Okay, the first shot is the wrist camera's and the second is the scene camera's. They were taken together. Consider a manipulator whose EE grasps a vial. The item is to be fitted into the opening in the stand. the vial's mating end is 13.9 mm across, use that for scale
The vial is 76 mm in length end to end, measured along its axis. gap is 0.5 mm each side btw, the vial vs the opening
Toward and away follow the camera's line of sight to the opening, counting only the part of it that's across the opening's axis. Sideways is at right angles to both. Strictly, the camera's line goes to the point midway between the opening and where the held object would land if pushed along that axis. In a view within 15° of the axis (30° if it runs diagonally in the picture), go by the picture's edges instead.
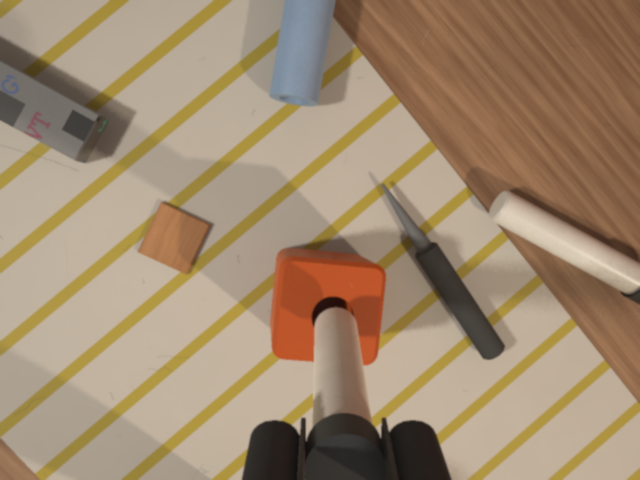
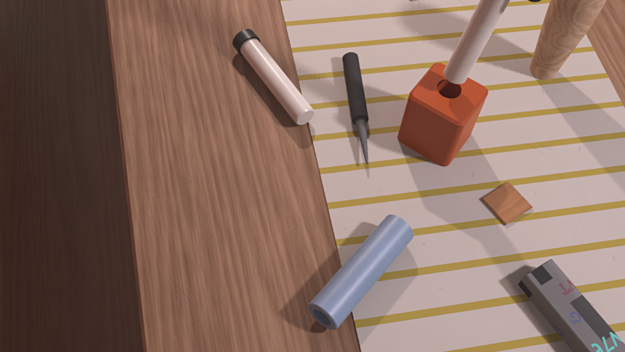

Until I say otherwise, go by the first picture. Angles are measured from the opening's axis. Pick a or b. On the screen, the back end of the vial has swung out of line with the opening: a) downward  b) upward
a
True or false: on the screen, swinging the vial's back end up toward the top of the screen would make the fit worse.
False
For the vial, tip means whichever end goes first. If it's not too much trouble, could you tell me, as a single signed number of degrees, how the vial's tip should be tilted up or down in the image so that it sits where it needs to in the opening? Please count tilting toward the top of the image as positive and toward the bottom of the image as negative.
-11°
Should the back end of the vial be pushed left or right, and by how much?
Right, 5°
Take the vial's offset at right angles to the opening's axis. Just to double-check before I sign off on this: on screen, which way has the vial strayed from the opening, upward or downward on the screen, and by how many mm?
Downward, 1.1 mm
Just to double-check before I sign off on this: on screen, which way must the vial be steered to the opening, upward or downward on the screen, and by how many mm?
Upward, 1.1 mm
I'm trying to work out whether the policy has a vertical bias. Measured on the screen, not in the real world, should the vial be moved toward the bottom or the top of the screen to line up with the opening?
Top
